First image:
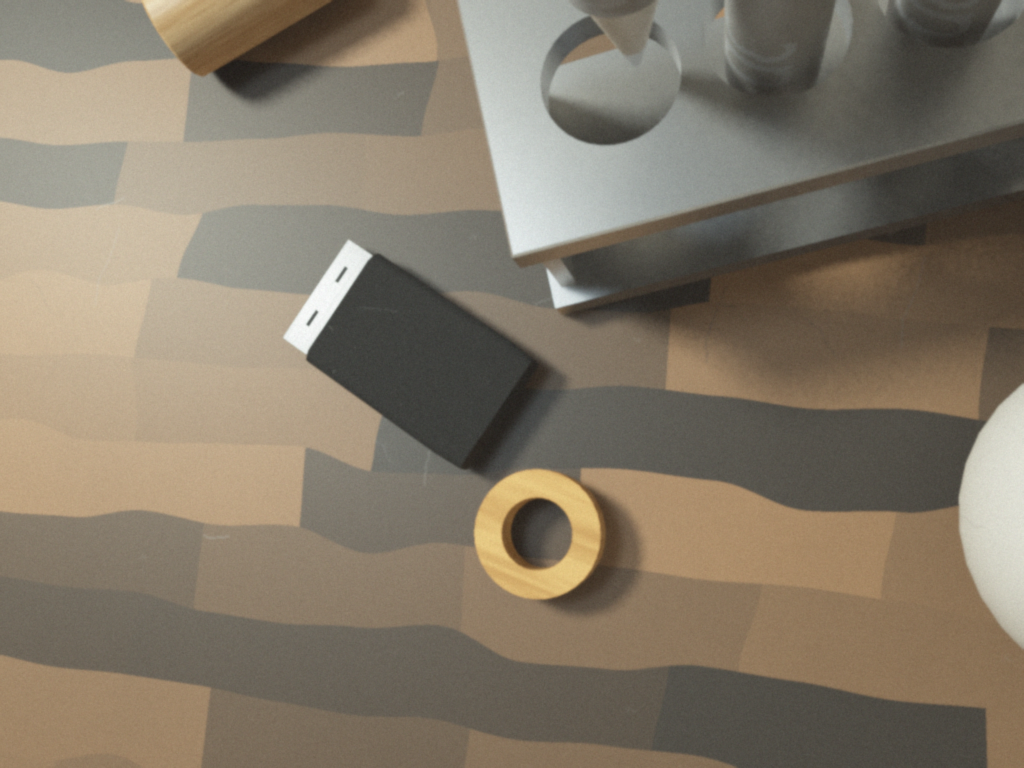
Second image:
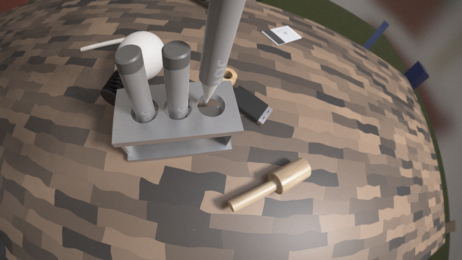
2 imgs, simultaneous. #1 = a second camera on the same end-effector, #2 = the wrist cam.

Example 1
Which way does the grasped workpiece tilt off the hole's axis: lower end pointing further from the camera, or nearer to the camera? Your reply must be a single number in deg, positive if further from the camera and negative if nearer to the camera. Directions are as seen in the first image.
0.0
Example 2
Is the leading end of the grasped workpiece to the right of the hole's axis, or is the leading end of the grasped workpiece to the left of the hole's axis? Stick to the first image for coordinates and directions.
Right
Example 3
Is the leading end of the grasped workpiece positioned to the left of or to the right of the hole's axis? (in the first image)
Right
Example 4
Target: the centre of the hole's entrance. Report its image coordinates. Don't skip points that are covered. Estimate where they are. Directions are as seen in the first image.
(609, 77)
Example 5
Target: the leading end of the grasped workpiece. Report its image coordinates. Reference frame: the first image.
(635, 62)
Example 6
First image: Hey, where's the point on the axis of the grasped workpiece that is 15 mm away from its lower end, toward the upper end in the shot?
(625, 12)
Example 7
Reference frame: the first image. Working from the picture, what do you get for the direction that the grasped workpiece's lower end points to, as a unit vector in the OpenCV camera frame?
[0.21, 0.12, 0.97]
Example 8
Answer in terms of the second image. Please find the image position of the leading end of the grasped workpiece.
(206, 102)
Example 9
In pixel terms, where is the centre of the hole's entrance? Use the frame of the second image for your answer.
(211, 104)
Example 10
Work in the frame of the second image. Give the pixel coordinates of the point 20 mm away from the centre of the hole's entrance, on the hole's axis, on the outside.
(215, 88)
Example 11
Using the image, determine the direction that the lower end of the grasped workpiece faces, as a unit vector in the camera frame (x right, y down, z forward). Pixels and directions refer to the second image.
[-0.21, 0.43, 0.88]
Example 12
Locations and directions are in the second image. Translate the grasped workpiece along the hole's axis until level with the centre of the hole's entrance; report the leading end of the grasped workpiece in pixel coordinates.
(205, 104)
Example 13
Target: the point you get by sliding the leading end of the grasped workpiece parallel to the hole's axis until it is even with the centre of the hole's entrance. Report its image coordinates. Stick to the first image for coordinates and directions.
(637, 71)
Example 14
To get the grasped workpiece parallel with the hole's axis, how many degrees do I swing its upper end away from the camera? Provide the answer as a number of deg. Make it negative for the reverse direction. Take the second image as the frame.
0.0
